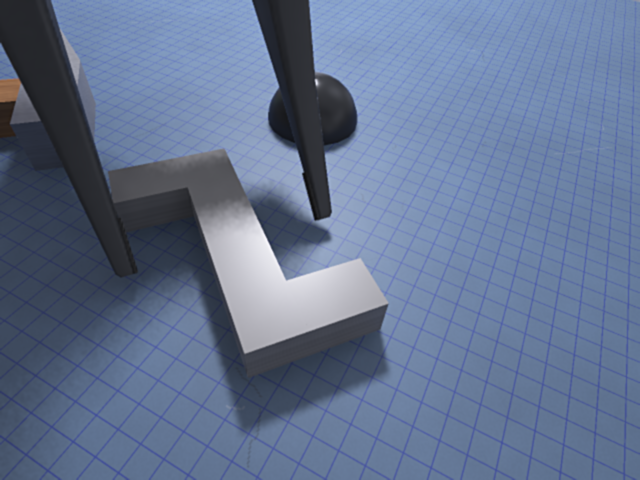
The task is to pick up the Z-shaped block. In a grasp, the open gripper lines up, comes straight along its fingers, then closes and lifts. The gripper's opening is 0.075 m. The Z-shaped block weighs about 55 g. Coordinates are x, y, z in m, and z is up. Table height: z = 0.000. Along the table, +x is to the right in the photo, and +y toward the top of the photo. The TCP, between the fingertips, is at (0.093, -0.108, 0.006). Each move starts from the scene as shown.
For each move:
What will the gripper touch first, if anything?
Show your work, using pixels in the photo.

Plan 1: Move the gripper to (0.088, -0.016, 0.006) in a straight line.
Path of the gripper's tip: (233, 244) to (246, 120)
Height above the table: 0.006 m to 0.006 m
After 0.013 m, a finger hits the Z-shaped block at (124, 200).
Answer: The Z-shaped block

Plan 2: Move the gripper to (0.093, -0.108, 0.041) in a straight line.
Path of the gripper's tip: (233, 244) to (224, 179)
Height above the table: 0.006 m to 0.041 m
Nothing is in the way.
Answer: Nothing

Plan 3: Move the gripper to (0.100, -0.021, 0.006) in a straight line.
Path of the gripper's tip: (233, 244) to (268, 126)
Height above the table: 0.006 m to 0.006 m
After 0.015 m, a finger hits the Z-shaped block at (131, 199).
Answer: The Z-shaped block
